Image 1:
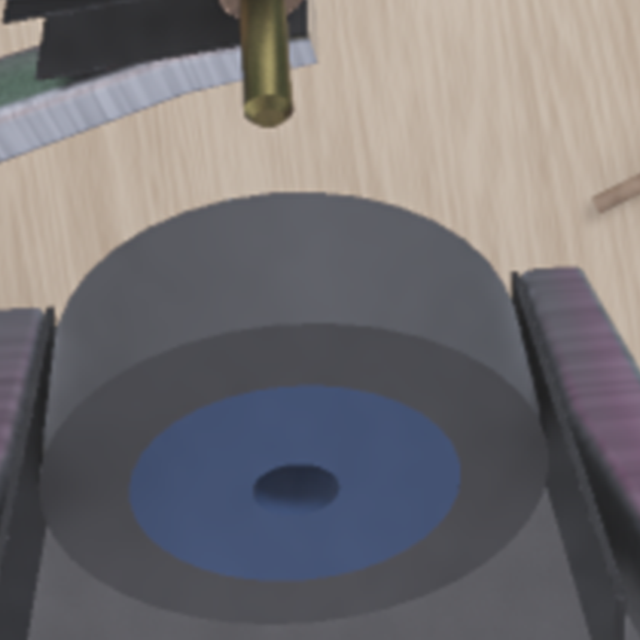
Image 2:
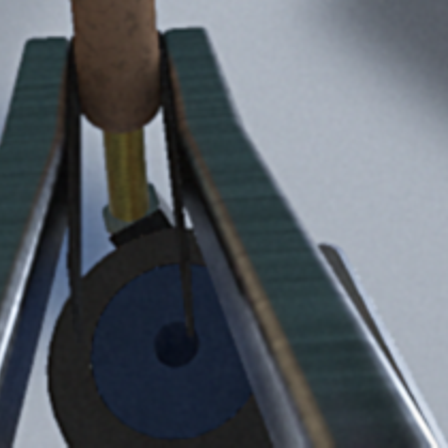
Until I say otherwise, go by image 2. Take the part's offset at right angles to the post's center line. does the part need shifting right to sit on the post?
no

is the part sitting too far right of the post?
yes

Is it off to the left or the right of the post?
right

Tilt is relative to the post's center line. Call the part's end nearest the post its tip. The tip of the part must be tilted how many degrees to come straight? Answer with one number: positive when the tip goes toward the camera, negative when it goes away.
-2°

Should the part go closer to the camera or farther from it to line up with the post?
Closer

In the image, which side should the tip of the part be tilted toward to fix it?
Right
